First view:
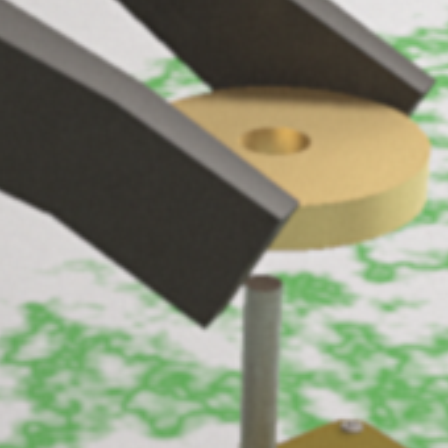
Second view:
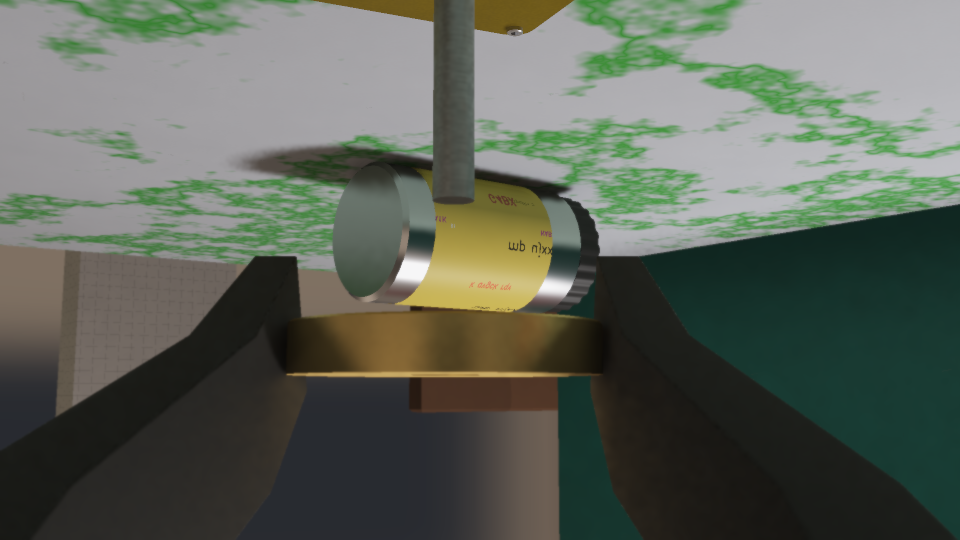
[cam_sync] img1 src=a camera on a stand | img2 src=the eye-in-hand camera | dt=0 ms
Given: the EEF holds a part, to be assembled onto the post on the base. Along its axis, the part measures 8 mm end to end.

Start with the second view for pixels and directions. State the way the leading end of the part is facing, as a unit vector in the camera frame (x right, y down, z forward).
[0.00, -0.99, 0.13]
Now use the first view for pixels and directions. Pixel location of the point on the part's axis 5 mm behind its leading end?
[274, 156]
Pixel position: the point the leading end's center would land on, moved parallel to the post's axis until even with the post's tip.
[269, 287]
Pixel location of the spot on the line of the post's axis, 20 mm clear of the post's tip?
[267, 170]
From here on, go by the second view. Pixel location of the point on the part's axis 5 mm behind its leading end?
[445, 357]
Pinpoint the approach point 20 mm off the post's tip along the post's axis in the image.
[453, 335]
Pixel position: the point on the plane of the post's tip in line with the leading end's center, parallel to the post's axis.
[446, 202]
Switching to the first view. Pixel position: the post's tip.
[263, 282]
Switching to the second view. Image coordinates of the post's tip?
[453, 200]
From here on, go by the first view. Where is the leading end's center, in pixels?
[273, 185]
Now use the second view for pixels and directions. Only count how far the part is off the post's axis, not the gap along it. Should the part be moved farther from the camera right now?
No
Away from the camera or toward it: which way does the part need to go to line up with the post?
toward
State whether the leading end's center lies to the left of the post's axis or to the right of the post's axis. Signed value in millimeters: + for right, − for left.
-1.1
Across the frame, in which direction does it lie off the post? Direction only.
left
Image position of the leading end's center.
[445, 323]
